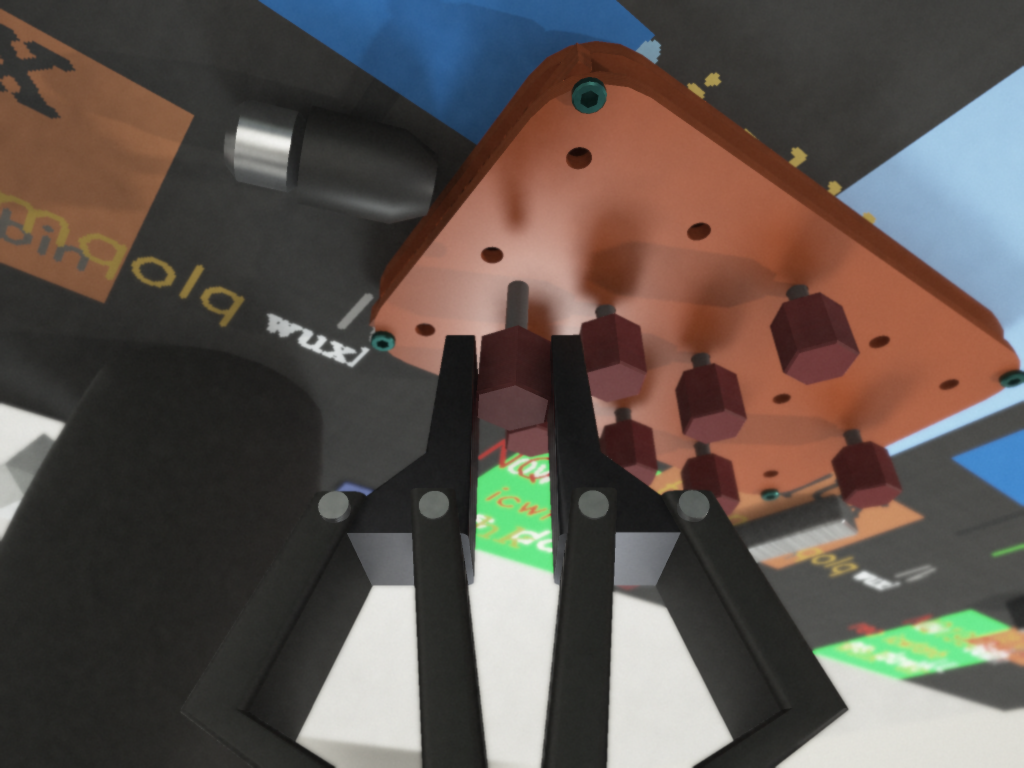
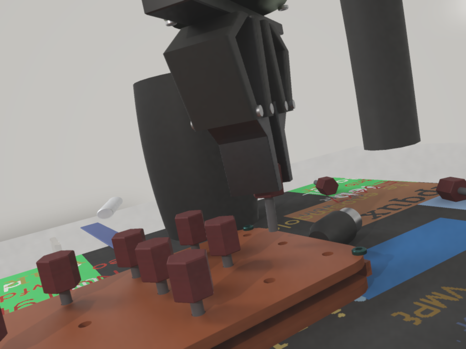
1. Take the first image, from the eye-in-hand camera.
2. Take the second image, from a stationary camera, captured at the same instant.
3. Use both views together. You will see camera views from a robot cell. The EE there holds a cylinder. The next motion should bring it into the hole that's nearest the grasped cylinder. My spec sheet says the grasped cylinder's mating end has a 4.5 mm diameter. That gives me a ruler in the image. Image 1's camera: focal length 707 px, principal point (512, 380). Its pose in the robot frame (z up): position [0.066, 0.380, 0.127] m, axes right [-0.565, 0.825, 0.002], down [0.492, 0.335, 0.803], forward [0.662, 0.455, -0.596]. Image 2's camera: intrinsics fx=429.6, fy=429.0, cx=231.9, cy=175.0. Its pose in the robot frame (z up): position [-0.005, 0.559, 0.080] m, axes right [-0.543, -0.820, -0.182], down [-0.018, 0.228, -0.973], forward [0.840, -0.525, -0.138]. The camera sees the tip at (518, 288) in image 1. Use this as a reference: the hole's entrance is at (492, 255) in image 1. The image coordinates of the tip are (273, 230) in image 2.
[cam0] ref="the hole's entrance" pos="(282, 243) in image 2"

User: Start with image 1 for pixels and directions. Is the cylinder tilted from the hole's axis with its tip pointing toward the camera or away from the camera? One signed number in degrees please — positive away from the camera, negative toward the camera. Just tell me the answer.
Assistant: 1.5
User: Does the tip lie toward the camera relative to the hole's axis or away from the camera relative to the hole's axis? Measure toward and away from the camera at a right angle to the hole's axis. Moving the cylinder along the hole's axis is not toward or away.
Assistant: Away
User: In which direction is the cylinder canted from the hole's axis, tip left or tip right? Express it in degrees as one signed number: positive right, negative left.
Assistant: 2.4
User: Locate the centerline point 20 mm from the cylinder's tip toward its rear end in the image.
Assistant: (514, 361)
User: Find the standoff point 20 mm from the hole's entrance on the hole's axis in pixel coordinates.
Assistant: (490, 325)
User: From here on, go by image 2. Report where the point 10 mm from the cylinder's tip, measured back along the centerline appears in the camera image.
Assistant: (270, 210)
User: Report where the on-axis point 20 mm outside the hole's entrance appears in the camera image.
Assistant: (275, 203)
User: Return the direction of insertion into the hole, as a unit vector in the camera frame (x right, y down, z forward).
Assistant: [0.18, 0.97, 0.14]
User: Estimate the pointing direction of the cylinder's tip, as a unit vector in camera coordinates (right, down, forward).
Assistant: [0.14, 0.98, 0.11]
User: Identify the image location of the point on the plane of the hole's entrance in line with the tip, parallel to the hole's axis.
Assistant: (276, 247)
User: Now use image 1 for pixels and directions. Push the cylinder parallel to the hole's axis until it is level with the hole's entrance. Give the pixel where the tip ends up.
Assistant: (518, 260)
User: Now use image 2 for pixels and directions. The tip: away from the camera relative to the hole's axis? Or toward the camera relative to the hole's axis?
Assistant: Toward
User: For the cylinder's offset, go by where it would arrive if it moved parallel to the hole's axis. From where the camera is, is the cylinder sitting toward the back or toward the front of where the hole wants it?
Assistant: front
